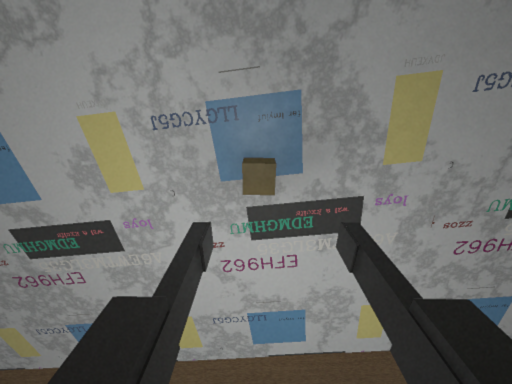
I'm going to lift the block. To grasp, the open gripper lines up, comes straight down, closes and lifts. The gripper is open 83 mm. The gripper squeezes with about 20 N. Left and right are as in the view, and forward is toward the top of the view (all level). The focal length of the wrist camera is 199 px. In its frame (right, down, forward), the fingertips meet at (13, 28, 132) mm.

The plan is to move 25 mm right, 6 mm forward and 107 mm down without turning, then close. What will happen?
A finger hits the block on the way in.

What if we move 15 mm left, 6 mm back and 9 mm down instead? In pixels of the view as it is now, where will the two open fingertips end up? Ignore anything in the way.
(195, 233) and (311, 233)

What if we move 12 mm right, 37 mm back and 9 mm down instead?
(235, 266) and (341, 266)

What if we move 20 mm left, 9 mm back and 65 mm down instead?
(207, 201) and (291, 201)

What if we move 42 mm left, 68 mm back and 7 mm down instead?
(171, 295) and (270, 296)
